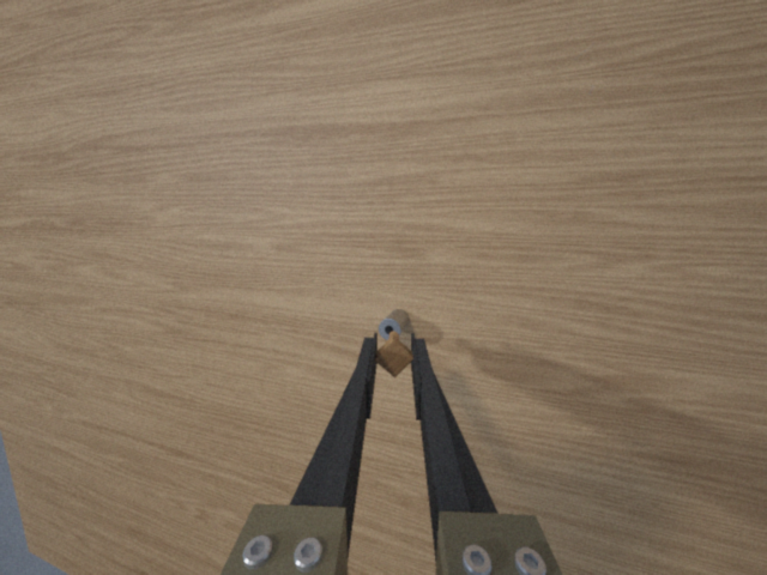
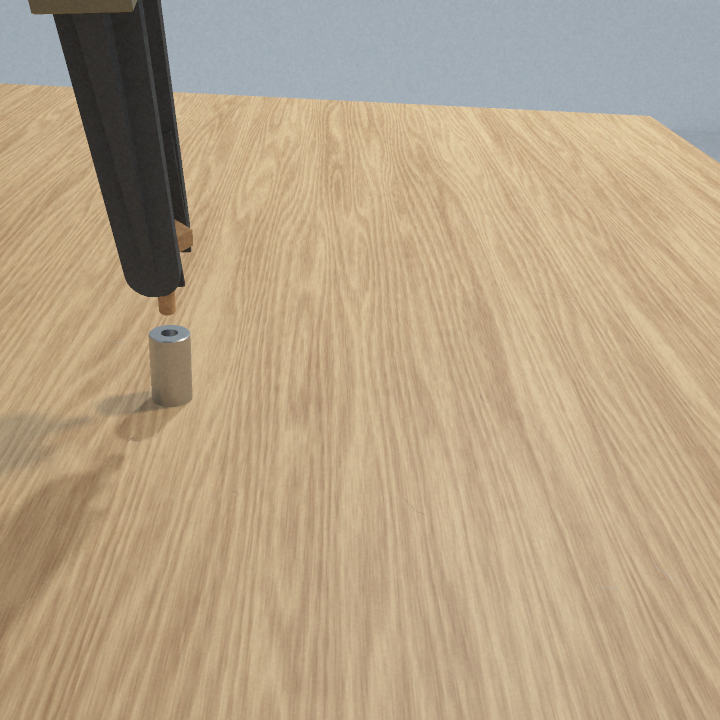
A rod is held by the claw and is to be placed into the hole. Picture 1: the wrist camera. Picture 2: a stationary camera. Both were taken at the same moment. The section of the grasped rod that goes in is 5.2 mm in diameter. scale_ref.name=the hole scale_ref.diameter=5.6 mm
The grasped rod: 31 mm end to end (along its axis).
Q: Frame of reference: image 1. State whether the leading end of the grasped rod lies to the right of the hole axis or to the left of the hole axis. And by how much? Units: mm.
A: Right, 6 mm
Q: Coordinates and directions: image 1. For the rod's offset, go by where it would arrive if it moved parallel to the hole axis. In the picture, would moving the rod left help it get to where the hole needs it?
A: Yes
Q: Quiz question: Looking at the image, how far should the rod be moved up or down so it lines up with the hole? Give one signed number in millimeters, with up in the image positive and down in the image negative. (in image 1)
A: -1 mm
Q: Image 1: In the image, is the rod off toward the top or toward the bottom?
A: Top
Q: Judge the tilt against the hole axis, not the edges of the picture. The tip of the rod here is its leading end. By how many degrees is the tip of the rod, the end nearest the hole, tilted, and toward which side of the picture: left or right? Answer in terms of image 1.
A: 15° to the left
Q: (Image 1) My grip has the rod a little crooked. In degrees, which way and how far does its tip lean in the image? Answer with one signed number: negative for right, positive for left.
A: 15°
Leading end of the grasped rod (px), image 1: (394, 335)
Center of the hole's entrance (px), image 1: (389, 330)
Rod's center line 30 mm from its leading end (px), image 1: (393, 358)
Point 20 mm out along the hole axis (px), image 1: (377, 341)
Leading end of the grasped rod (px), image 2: (167, 310)
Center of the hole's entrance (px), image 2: (169, 332)
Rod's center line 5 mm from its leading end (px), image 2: (166, 298)
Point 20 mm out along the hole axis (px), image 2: (166, 275)
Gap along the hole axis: 10 mm
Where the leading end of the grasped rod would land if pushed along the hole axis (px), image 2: (168, 340)
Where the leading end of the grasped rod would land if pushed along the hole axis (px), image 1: (399, 329)
